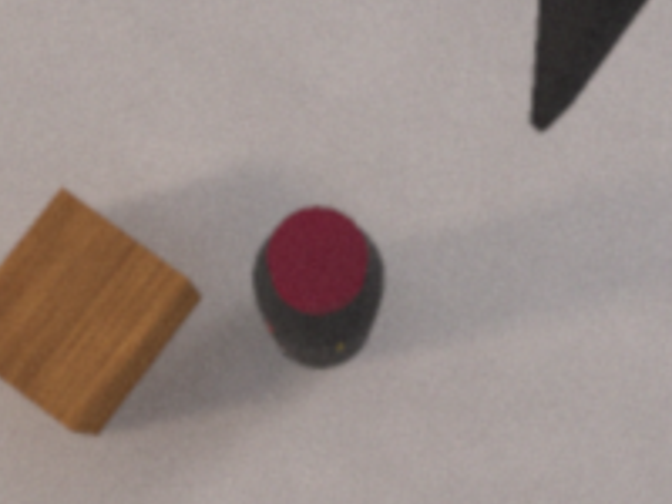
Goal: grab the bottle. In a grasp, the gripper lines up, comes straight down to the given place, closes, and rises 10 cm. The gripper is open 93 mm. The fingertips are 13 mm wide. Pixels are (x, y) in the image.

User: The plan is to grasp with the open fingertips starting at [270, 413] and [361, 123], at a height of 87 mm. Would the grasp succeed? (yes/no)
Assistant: yes
